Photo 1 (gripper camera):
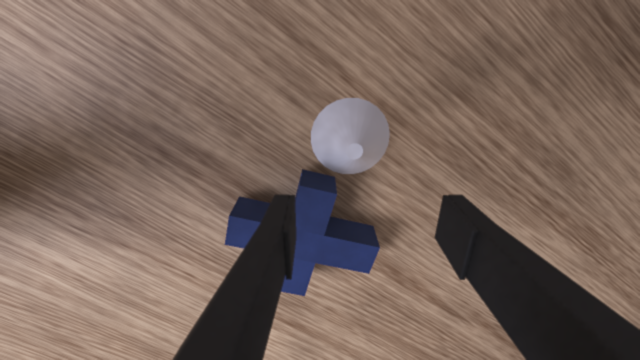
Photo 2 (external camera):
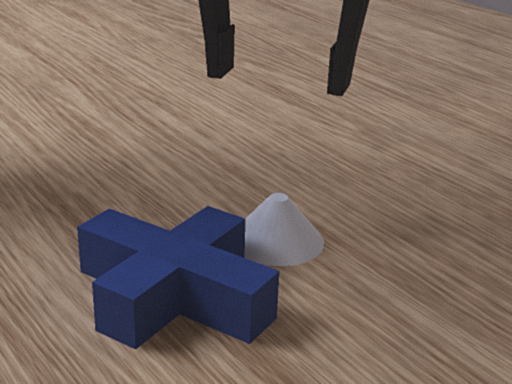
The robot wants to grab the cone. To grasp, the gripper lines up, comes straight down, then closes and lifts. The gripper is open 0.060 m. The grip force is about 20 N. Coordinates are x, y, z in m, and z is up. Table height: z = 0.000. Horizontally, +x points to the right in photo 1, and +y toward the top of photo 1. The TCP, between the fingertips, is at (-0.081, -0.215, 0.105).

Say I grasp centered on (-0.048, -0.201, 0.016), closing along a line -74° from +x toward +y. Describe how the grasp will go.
The fingers miss it, and close on air.
